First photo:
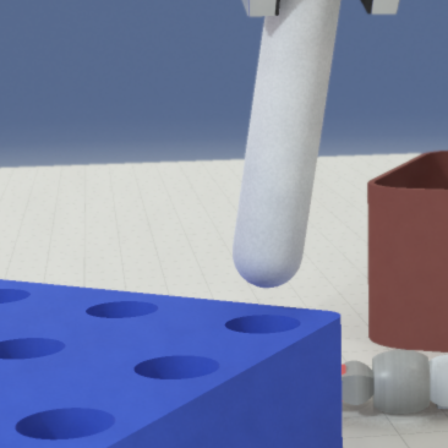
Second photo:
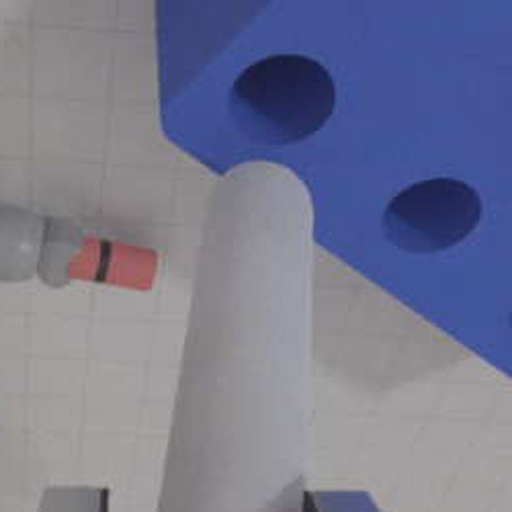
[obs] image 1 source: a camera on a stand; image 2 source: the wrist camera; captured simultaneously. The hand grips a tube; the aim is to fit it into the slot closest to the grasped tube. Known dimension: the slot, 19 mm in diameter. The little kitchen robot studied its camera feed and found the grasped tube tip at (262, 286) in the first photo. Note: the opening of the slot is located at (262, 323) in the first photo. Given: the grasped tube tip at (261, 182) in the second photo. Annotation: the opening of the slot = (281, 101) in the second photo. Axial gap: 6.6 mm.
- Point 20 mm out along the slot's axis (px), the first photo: (261, 245)
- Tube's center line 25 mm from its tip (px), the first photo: (276, 191)
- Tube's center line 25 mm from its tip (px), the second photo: (252, 276)
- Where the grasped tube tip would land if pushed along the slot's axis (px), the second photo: (257, 161)
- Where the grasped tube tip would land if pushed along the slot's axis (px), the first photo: (263, 311)
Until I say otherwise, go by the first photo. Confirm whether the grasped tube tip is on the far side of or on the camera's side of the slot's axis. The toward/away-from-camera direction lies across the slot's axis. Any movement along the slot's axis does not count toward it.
Far side
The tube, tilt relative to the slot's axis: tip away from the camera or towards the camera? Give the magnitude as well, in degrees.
2° towards
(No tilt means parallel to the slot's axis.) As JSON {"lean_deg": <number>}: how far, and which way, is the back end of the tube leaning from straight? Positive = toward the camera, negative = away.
{"lean_deg": -2}
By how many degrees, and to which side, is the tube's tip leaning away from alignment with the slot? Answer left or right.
9 degrees, left
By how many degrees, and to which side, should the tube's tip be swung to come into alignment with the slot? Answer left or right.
9 degrees, right
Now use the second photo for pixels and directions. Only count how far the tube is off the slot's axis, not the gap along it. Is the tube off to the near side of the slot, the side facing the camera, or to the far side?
far
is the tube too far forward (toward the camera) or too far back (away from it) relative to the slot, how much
too far back, 11.7 mm
